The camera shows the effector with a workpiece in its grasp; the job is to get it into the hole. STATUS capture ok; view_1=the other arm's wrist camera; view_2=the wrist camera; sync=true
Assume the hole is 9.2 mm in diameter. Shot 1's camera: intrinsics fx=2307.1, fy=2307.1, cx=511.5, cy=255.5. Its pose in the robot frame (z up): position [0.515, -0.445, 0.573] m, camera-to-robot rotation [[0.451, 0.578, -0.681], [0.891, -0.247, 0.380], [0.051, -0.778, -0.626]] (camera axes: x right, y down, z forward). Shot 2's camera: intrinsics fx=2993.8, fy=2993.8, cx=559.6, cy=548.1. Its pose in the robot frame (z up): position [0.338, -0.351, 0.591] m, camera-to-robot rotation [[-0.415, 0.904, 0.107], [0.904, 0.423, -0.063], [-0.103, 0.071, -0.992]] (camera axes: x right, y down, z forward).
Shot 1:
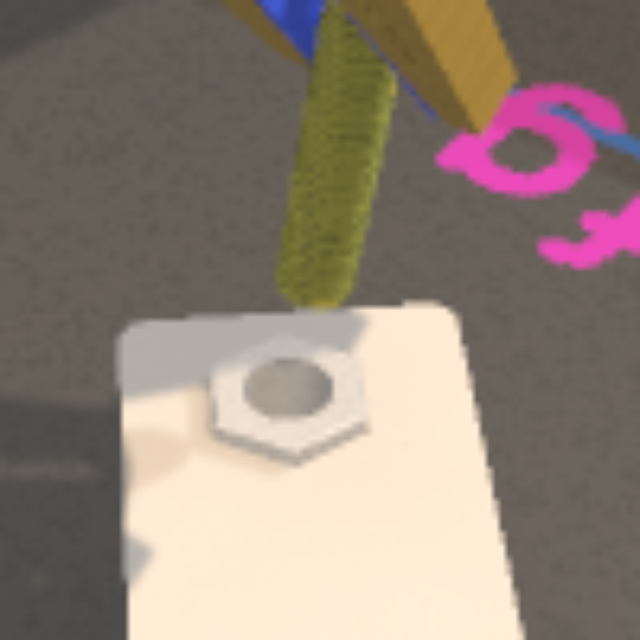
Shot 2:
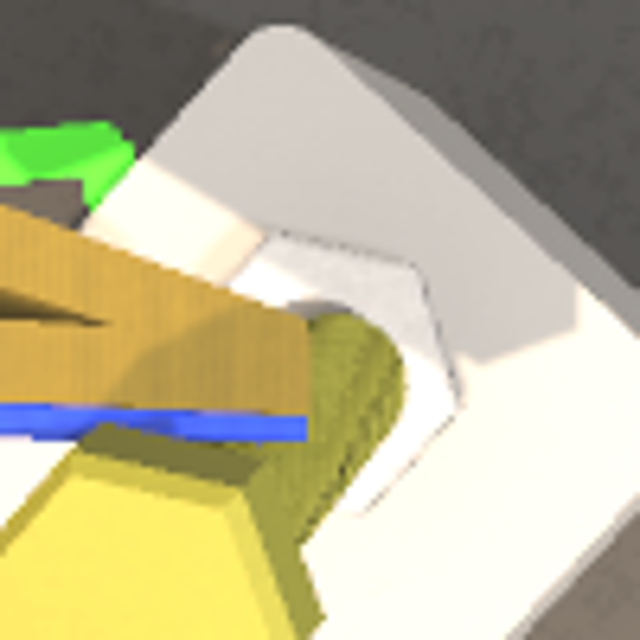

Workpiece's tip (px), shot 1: (314, 281)
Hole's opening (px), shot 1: (288, 388)
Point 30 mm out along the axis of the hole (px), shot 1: (285, 148)
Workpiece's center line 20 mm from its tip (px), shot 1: (342, 137)
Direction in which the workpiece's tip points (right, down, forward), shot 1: [-0.19, 0.67, 0.71]
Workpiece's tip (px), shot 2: (340, 380)
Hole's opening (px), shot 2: (313, 375)
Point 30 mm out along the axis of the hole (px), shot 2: (201, 383)
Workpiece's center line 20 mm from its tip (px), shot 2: (263, 466)
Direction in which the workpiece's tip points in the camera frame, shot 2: [0.12, -0.26, 0.96]
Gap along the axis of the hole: 0.012 m
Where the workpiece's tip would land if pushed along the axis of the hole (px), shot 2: (375, 377)
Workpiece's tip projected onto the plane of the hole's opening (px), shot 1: (314, 371)
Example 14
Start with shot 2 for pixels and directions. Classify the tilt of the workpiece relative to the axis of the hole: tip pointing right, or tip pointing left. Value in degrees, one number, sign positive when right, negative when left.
+1.0
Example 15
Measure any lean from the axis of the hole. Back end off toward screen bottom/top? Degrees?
Toward screen bottom, 11.2°
